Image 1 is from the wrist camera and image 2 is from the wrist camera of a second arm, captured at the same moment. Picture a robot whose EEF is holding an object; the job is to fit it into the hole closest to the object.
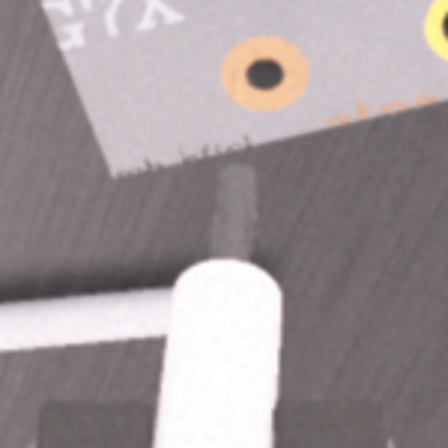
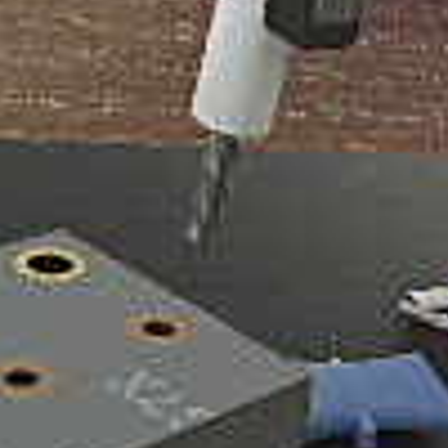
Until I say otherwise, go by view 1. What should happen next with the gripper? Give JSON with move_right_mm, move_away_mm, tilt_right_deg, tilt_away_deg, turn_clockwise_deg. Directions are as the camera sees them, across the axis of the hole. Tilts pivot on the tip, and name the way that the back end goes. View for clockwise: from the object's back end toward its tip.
{"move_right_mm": 3.2, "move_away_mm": -3.1, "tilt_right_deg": 5, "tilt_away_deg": -5, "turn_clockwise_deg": 0}
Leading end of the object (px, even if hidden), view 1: x=239, y=174
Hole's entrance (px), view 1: x=264, y=74
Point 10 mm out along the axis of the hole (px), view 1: x=267, y=125
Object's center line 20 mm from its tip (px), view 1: x=225, y=314
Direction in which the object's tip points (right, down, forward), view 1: [0.08, -0.64, 0.77]
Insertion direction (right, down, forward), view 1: [0.00, -0.56, 0.83]
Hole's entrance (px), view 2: x=158, y=329
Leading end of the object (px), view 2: x=200, y=241
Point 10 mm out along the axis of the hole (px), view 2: x=165, y=264
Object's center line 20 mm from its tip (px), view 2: x=234, y=105
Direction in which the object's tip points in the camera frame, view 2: [-0.24, 0.88, 0.42]
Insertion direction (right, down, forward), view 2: [-0.12, 0.91, 0.41]
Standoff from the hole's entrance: 14.3 mm
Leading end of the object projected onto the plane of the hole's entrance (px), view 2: x=189, y=336
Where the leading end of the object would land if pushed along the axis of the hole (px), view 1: x=237, y=98
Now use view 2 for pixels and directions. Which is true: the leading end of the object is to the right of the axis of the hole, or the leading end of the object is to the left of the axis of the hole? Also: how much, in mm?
4.3 mm right
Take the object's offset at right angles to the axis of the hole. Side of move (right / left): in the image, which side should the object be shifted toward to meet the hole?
Left
